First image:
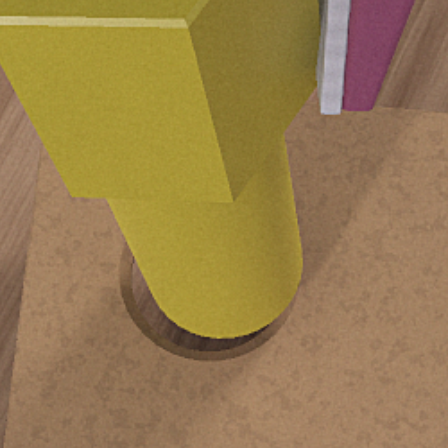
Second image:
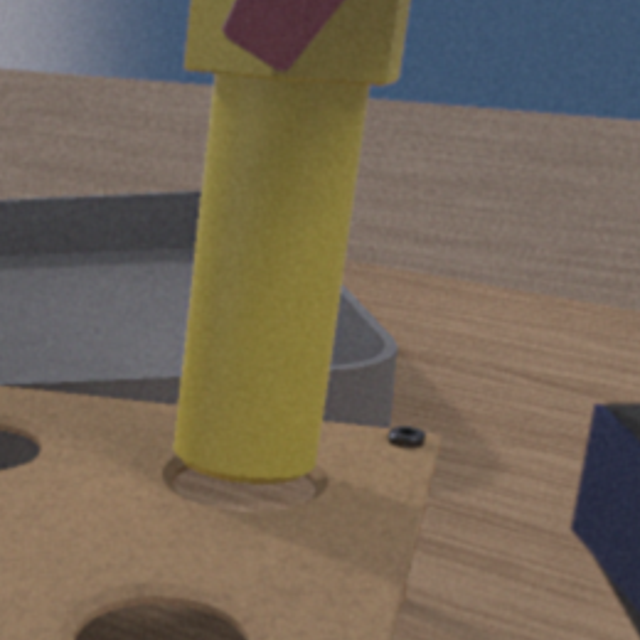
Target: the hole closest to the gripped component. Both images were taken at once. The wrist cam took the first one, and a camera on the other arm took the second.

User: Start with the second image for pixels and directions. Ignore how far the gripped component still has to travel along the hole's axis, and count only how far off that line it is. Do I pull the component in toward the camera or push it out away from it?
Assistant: Push it out away from the camera, 2.3 mm.

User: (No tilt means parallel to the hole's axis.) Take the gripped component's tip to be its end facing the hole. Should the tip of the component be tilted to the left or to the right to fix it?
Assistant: The tip should be tilted to the right.

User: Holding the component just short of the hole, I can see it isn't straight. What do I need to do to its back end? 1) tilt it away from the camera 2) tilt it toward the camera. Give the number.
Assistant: 2

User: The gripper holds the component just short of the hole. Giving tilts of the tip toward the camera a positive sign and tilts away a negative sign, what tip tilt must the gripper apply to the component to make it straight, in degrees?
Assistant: -7°

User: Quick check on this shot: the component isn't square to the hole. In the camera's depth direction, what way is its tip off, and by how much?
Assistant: Toward the camera, 7°
